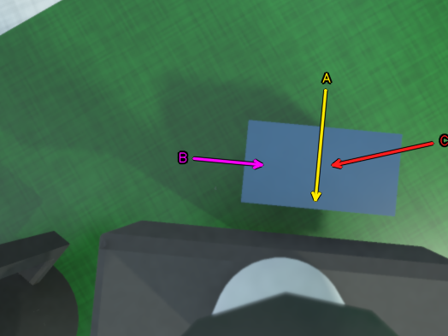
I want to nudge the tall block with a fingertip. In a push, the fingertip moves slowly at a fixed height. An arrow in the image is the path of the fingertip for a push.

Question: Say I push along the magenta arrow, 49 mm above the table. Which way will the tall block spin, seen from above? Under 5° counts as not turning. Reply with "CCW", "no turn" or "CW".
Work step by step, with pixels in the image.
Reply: The push goes from (194, 158) to (261, 164).
In the image, it goes mostly right.
The center of mass is at (310, 169).
The push's line passes through the center of mass.
Pushing right, through the center of mass, slides it with almost no turn.
Answer: no turn
